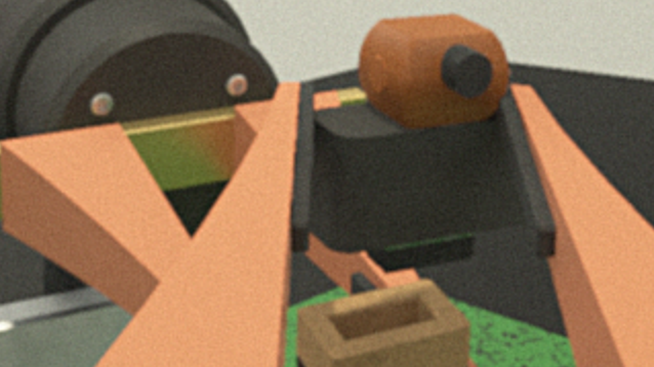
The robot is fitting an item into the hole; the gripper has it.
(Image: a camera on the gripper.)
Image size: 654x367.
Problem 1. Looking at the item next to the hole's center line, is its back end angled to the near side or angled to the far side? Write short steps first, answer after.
If it were straight, the item would be seen about 60° from end-on
It's seen about 64° from end-on
Its back end leans 64 - 60 = 4° to the far side, so its tip points to the near side
So: far side
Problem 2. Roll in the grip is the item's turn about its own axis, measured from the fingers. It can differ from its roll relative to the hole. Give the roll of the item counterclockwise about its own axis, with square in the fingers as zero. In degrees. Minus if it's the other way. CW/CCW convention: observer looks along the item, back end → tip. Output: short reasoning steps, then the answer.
Across its tip, its midline runs from (376, 266) to (460, 251)
Square in the fingers, that would run from (370, 255) to (467, 261)
So it's rolled about 27° counterclockwise
So: 27
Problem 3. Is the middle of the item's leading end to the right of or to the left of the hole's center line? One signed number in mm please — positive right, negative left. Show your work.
Tip at (419, 258), hole at (383, 317)
Gap along the axis ≈ 10.1 mm
Pushed straight in, it lands at (416, 316)
Its miss has a component of 32.6 px right
Scale that way ≈ 6.41 px/mm
Offset = 32.6 / 6.41 = 5.1 mm
So: 5.1
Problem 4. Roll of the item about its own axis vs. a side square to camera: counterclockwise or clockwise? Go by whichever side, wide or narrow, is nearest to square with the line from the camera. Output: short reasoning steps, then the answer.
Across its tip, its midline runs from (376, 266) to (460, 251)
Square to the camera, that would run from (370, 253) to (468, 263)
So it's rolled about 33° counterclockwise
So: counterclockwise
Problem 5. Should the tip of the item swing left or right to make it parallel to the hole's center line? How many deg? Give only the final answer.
1° right
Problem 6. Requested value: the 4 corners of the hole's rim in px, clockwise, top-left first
(328, 317), (419, 296), (438, 316), (345, 339)
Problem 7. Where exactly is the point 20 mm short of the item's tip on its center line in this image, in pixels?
(428, 134)
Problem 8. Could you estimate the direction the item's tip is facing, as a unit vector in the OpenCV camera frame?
[-0.05, 0.99, 0.14]
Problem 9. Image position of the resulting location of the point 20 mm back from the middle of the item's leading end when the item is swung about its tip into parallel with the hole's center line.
(425, 138)
